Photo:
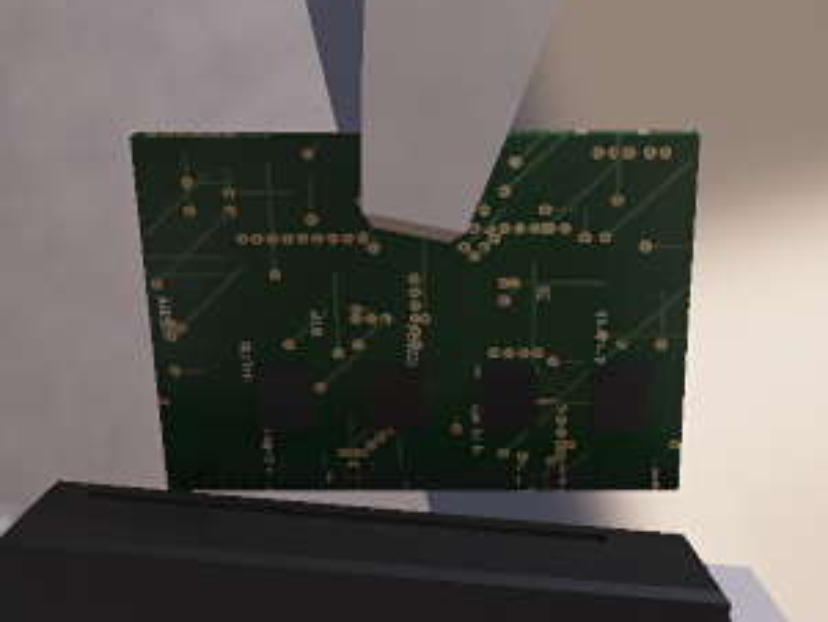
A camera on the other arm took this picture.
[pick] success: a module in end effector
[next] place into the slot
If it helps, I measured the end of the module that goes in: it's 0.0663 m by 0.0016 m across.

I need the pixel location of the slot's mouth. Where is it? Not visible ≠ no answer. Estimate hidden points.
(347, 516)
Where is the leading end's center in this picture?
(422, 488)
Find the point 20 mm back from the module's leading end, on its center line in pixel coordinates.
(419, 353)
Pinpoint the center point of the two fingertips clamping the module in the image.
(411, 228)
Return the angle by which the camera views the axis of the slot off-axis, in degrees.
71
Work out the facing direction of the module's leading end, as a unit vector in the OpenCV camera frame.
[0.01, 0.95, 0.32]
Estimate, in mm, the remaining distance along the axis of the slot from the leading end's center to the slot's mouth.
4.1 mm
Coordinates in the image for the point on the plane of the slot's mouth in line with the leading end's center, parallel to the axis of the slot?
(419, 519)
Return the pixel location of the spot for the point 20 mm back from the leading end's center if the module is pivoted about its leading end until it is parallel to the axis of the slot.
(437, 334)
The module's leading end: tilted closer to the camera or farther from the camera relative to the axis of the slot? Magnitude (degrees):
20° farther
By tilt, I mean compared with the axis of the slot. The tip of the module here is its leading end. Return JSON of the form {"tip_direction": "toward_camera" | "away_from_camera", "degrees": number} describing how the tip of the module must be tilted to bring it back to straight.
{"tip_direction": "toward_camera", "degrees": 20}
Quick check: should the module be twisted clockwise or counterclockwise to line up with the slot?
counterclockwise
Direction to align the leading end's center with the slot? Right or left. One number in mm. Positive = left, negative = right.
9.3
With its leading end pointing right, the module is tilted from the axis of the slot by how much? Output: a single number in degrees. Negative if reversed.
6
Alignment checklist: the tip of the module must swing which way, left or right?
left
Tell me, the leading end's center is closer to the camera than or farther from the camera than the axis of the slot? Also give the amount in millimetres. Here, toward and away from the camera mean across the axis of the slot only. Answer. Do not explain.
1.3 mm farther
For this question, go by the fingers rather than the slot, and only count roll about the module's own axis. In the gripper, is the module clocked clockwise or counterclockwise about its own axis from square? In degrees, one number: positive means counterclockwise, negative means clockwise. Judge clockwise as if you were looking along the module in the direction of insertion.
-3
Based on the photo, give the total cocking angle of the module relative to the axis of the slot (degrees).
21
